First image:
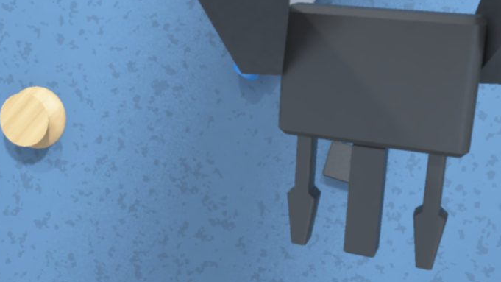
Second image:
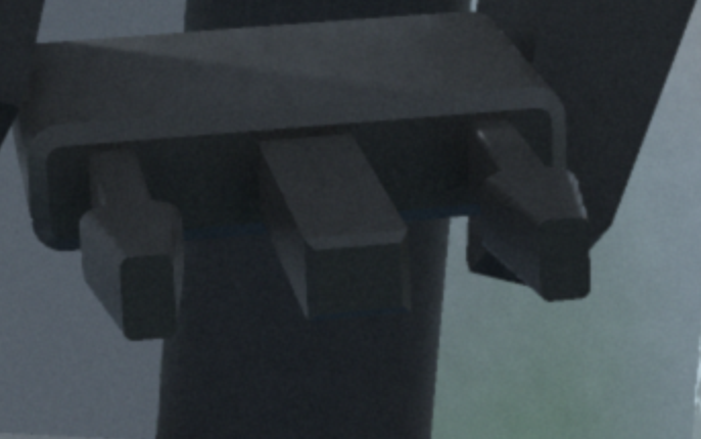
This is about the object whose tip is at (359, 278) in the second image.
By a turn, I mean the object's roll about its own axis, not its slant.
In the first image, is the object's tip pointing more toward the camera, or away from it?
away
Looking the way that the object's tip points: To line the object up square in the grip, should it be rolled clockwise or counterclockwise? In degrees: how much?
counterclockwise, 19°
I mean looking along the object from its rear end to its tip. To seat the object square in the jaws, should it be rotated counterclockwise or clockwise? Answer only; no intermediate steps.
counterclockwise
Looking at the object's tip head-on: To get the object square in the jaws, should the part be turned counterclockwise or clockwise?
clockwise
